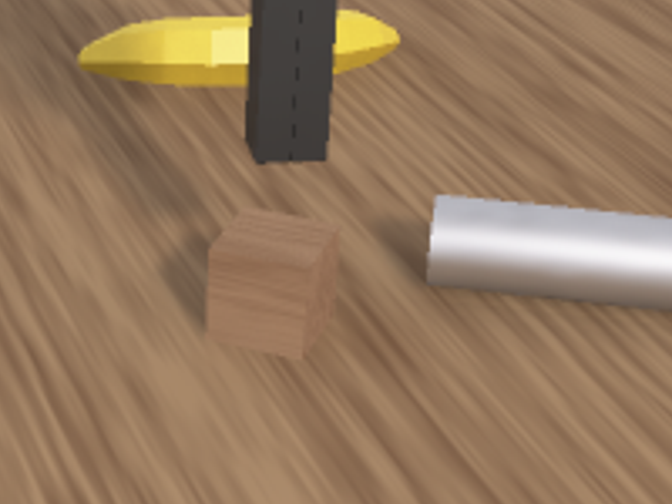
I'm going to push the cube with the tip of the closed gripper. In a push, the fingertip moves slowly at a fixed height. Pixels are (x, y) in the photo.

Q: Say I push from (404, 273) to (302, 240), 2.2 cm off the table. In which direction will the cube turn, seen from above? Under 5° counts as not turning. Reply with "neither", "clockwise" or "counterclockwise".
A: counterclockwise
